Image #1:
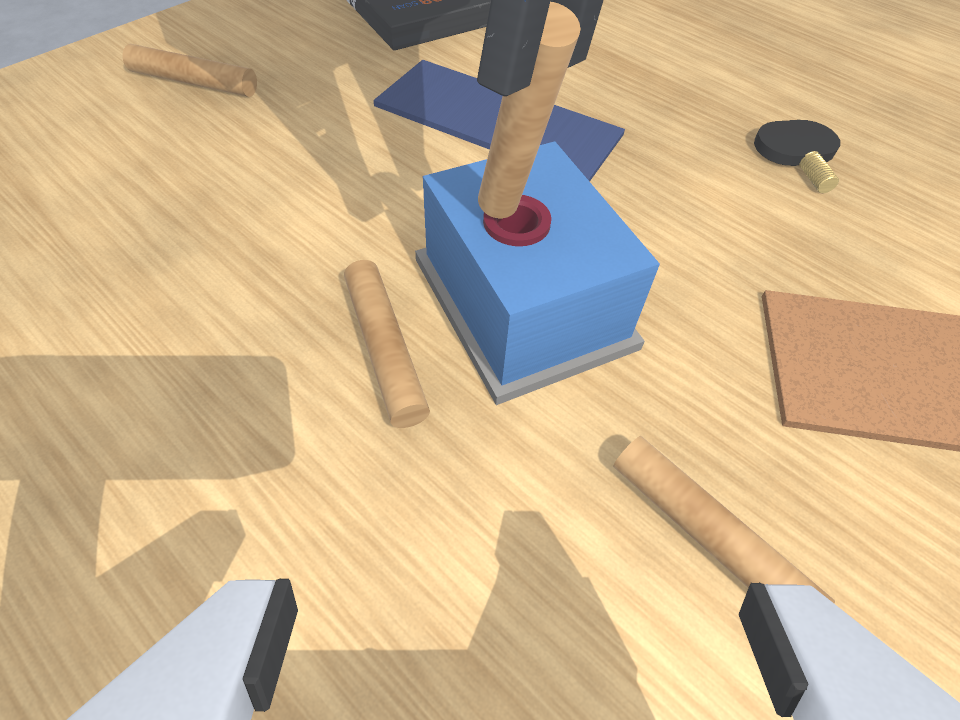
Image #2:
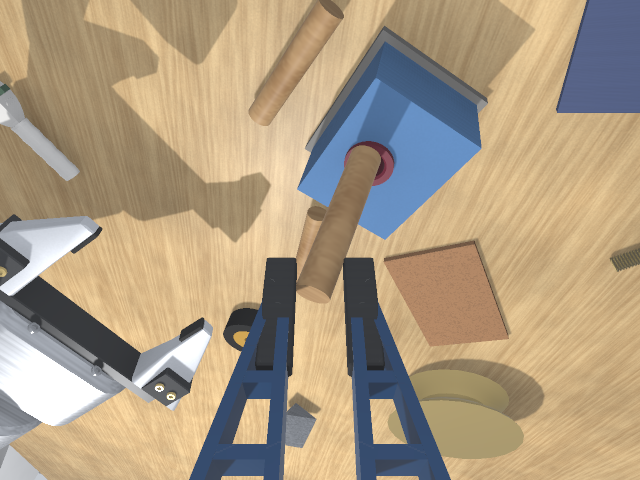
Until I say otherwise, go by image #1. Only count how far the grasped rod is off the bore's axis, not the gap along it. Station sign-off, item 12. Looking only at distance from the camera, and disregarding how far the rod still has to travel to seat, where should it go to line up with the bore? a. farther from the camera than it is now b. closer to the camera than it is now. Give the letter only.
b
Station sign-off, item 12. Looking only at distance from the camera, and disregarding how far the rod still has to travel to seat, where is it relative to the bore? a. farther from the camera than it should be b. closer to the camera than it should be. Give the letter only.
a
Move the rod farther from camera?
No
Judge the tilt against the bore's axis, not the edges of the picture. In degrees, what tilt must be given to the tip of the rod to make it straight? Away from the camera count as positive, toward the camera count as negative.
-14.7°
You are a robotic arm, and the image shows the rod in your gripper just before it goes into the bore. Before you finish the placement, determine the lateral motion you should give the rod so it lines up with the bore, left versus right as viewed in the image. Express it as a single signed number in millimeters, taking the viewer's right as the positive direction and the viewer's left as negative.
+6 mm
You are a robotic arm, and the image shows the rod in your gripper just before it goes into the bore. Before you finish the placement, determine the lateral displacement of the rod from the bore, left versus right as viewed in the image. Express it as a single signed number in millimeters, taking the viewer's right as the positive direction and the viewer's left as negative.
-6 mm
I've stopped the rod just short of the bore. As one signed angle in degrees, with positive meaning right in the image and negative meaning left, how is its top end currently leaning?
7.8°
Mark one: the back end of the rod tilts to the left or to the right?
right
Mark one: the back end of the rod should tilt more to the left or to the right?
left
